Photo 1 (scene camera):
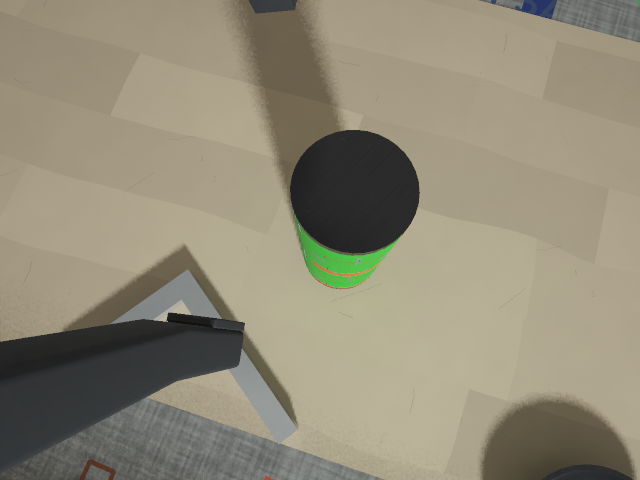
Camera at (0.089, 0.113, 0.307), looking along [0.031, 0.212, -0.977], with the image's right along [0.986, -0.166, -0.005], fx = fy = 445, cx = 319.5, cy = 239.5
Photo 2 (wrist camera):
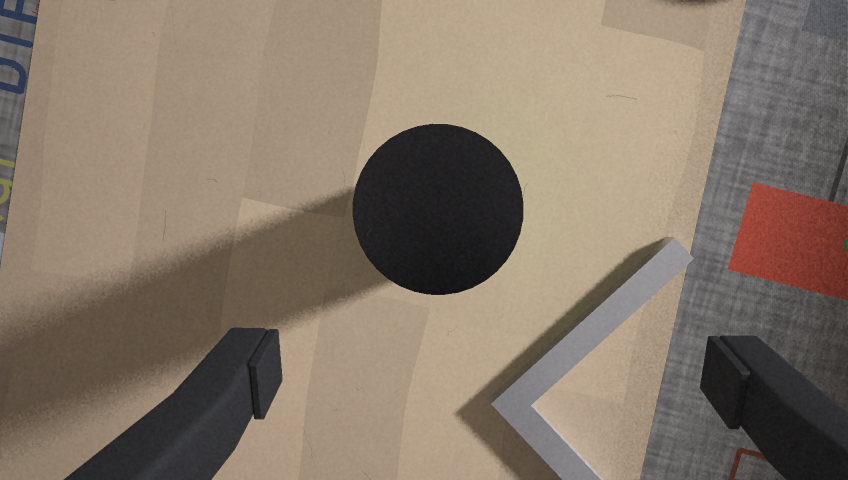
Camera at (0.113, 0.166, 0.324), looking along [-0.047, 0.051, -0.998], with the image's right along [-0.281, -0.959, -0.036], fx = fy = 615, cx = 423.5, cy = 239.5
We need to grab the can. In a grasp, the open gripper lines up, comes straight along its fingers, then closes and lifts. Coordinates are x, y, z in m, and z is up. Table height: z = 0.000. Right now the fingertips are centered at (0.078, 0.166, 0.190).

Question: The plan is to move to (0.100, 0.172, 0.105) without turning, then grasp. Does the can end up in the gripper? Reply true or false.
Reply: true
